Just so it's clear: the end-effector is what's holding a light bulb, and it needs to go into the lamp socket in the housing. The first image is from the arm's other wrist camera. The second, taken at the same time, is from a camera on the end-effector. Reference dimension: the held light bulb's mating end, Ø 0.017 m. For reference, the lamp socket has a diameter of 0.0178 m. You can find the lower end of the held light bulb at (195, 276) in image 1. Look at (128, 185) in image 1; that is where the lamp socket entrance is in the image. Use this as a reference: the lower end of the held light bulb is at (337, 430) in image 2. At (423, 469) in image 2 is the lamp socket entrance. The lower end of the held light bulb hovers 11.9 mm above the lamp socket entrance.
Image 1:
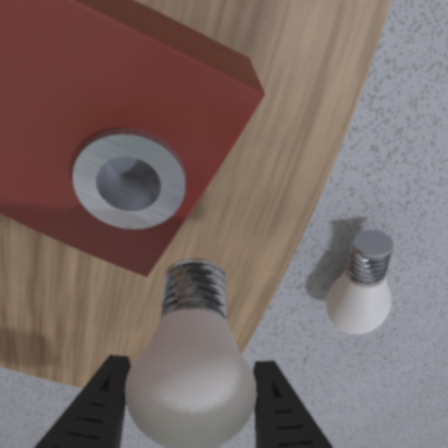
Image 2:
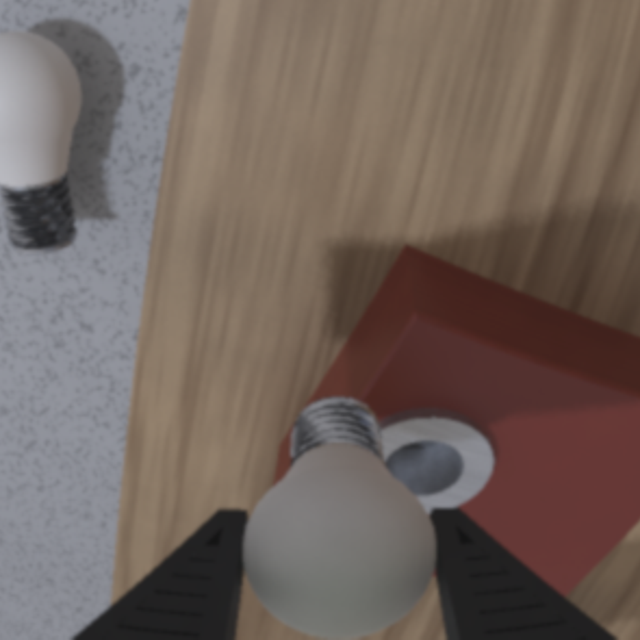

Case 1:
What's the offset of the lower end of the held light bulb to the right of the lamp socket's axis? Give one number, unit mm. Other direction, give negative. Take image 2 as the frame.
-17

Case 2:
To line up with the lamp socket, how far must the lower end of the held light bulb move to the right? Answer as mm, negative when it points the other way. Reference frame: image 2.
17
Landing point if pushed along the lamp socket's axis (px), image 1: (195, 248)

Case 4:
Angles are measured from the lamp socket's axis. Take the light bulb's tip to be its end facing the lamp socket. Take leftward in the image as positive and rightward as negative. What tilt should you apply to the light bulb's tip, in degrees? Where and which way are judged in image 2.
-2°

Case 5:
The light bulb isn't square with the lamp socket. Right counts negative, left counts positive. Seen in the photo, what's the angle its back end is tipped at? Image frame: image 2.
-2°
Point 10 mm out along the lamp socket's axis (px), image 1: (123, 206)
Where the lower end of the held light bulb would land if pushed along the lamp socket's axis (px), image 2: (338, 394)
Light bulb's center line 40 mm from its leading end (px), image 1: (189, 410)
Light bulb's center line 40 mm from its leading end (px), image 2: (340, 570)
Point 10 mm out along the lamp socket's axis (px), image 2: (426, 499)

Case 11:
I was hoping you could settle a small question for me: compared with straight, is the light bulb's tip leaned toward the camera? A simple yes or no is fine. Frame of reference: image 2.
No

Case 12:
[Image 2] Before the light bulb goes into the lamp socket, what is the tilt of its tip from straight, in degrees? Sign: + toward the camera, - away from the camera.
-6°

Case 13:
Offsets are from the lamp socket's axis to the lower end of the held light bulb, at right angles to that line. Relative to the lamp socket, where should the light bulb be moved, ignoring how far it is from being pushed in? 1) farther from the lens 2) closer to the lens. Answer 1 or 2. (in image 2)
1

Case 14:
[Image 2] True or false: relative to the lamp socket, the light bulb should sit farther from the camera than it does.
True

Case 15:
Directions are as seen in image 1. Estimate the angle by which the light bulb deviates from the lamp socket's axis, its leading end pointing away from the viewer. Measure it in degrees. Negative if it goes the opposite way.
-7

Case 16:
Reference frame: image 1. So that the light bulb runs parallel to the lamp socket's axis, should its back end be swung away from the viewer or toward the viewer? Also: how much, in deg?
Toward, 7 degrees
